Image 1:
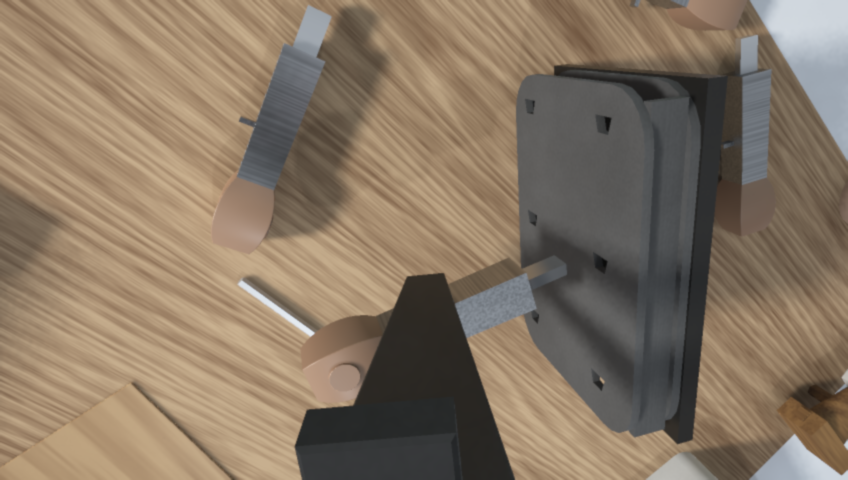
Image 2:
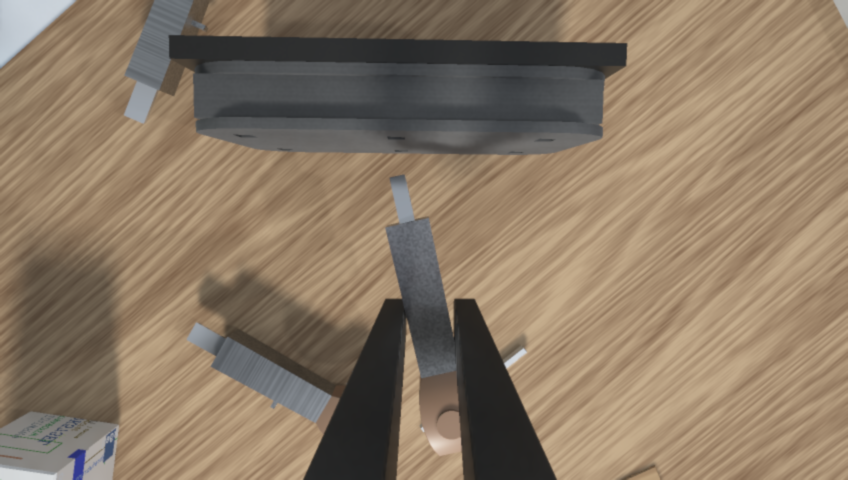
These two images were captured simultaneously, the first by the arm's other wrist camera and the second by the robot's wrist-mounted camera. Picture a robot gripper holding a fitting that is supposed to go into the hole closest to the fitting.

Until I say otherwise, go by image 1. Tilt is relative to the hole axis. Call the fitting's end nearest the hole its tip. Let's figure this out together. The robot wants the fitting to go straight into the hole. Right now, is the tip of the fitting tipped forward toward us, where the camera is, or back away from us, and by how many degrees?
Forward toward us, 6 degrees.
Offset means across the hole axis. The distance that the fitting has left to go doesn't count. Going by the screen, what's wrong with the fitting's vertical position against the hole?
It's high
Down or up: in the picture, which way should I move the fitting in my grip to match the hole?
down
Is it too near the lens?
No
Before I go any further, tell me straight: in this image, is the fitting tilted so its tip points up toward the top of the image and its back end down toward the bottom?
Yes
